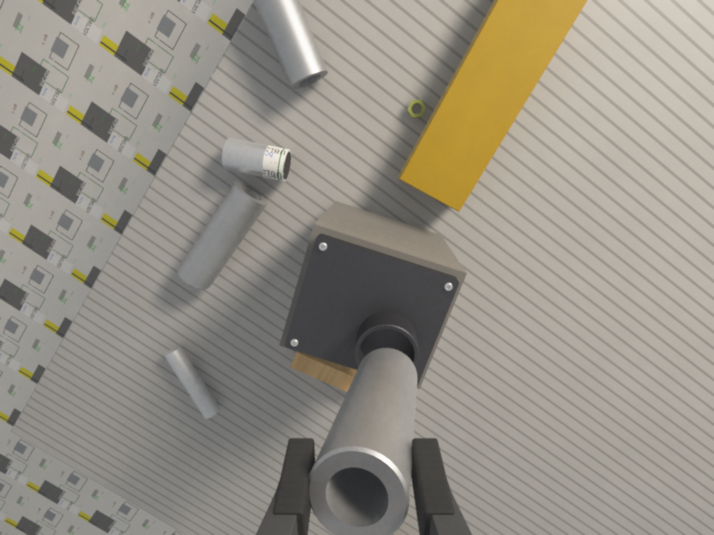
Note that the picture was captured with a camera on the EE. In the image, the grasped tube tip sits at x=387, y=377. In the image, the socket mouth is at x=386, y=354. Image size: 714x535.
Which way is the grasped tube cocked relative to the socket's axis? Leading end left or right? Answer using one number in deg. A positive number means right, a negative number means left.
6
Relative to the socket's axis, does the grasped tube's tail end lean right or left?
Left
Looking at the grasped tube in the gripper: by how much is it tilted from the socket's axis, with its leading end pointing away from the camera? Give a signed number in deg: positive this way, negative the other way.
9
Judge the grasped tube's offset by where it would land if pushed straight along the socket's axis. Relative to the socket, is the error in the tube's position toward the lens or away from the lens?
Away from the lens
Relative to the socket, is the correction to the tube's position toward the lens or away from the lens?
Toward the lens
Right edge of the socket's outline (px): x=414, y=354
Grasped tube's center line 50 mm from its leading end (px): x=375, y=424
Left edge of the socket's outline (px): x=358, y=354
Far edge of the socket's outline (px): x=386, y=379
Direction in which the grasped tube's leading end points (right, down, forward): [0.16, -0.12, 0.98]
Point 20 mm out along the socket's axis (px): x=386, y=372
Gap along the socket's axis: 19.4 mm
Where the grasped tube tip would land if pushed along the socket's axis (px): x=386, y=359
